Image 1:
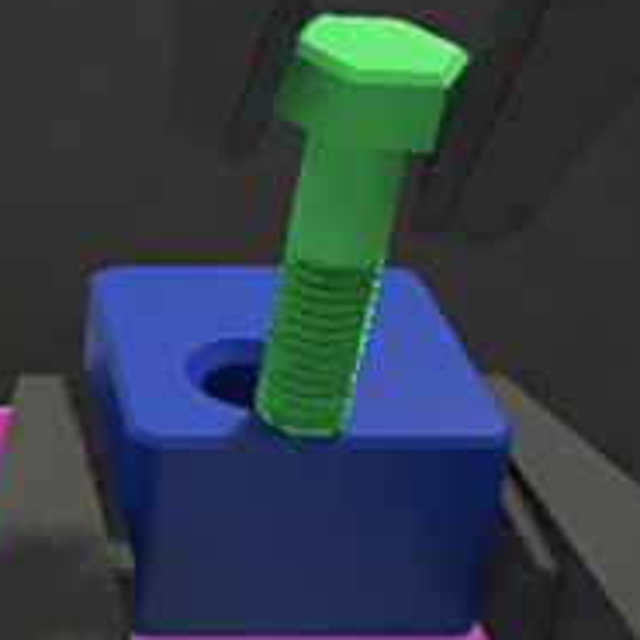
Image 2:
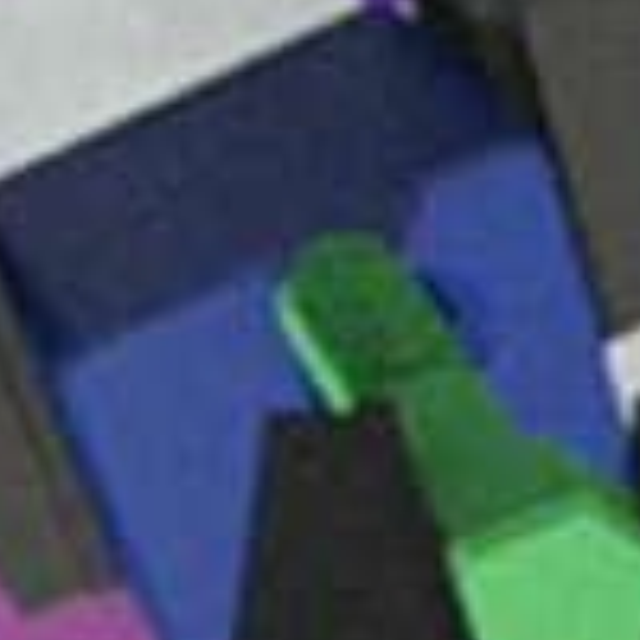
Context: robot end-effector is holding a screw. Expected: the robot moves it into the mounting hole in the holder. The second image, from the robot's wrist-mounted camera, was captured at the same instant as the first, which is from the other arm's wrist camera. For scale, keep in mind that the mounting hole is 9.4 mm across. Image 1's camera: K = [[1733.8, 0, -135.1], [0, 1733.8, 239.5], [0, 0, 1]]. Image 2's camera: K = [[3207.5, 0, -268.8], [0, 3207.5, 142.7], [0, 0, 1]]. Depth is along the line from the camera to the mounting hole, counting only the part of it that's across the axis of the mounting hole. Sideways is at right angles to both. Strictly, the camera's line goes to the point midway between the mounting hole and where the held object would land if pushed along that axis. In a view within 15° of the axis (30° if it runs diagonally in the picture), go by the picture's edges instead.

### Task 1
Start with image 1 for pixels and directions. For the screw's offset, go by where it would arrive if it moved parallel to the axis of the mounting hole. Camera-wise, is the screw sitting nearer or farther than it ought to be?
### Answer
nearer
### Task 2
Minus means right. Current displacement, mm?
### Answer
-4.1 mm
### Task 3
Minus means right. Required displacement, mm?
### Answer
4.1 mm
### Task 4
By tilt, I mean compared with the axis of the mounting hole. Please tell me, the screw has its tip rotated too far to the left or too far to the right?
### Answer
Too far to the left.
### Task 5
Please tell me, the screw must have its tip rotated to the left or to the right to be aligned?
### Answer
To the right.
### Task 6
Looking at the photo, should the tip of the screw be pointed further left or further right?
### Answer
It should be pointed further right.
